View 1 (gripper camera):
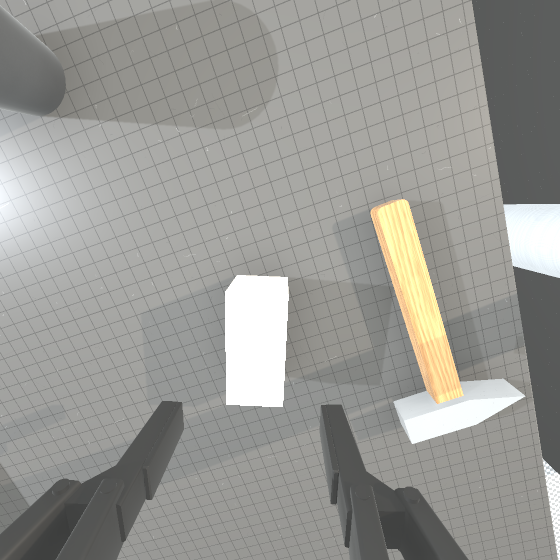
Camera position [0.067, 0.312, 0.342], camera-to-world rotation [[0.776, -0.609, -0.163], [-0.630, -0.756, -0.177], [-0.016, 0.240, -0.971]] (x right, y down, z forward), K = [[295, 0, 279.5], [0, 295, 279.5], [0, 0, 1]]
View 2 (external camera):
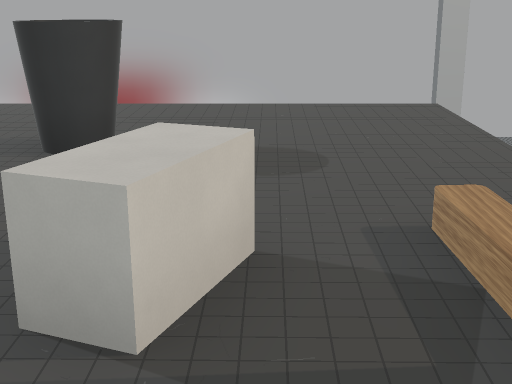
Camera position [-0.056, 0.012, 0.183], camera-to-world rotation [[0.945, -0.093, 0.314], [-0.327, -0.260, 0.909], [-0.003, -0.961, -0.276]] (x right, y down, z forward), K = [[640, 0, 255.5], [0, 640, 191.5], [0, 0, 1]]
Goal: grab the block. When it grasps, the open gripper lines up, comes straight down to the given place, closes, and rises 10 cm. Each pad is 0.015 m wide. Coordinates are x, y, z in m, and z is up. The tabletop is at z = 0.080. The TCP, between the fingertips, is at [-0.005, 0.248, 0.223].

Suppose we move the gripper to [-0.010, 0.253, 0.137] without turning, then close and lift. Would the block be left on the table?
Yes.
